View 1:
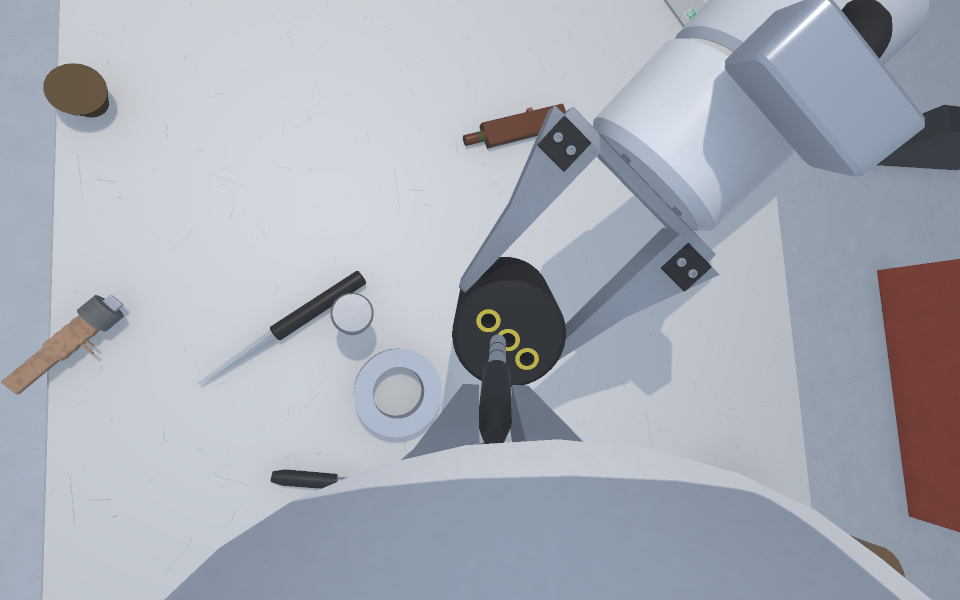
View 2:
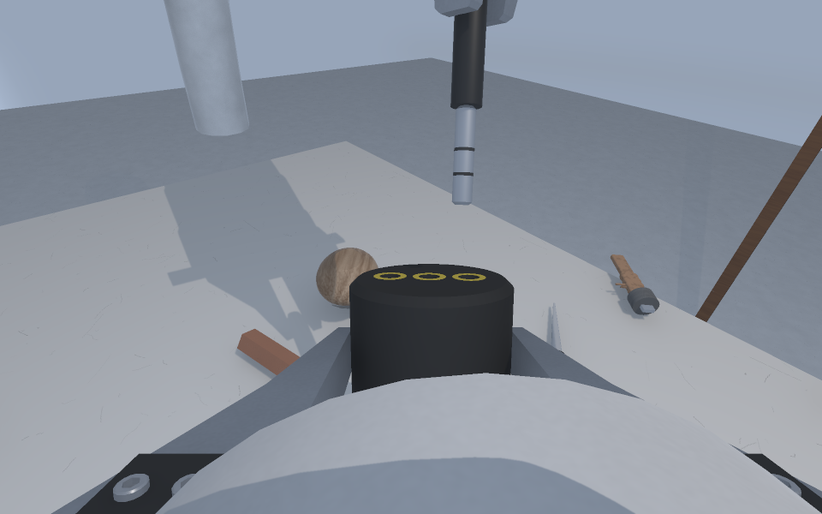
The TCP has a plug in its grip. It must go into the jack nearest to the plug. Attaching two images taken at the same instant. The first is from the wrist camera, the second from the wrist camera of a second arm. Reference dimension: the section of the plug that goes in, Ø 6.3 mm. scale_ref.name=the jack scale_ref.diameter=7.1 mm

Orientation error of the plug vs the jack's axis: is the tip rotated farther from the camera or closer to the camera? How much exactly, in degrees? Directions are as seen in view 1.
0°

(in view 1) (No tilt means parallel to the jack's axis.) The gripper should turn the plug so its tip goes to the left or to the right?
So the tip goes to the left.

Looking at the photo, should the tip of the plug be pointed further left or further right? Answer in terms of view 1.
It should be pointed further left.

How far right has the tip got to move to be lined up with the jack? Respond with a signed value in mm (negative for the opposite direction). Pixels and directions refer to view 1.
-3.8

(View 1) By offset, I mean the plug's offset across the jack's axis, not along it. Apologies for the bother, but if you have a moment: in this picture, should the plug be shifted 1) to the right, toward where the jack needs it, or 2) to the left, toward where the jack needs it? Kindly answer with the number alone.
2

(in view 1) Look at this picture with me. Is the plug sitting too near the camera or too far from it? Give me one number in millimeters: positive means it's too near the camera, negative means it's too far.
-0.7 mm
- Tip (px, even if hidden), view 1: (498, 341)
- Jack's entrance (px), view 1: (488, 320)
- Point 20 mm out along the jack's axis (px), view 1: (488, 336)
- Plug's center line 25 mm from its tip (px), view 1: (496, 366)
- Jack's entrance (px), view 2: (468, 277)
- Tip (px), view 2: (461, 204)
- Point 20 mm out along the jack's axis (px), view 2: (470, 216)
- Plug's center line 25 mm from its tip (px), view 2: (465, 123)
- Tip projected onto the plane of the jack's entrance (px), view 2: (460, 278)
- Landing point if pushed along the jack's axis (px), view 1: (496, 321)
